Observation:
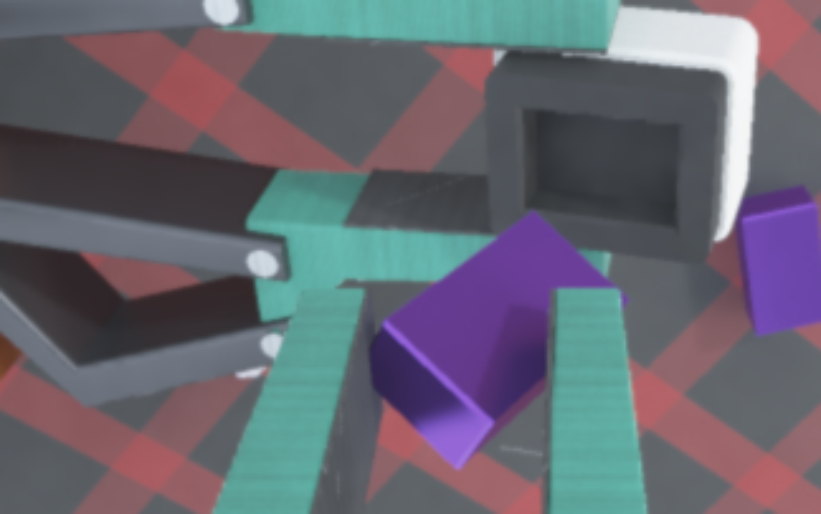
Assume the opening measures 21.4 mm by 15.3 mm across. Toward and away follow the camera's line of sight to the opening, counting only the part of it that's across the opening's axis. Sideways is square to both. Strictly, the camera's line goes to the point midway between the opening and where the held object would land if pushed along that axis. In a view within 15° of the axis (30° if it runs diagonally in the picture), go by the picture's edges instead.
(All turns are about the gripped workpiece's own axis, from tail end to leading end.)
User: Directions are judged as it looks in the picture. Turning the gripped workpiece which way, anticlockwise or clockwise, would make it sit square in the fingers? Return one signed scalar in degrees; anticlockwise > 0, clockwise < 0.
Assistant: 31
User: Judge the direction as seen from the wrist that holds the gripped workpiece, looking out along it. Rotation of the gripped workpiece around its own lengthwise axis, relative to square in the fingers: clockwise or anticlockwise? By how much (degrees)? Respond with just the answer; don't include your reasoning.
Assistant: clockwise, 31 degrees
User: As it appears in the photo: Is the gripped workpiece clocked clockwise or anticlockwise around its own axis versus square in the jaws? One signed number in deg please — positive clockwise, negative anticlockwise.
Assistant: 31
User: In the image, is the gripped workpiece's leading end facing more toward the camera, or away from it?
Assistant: away
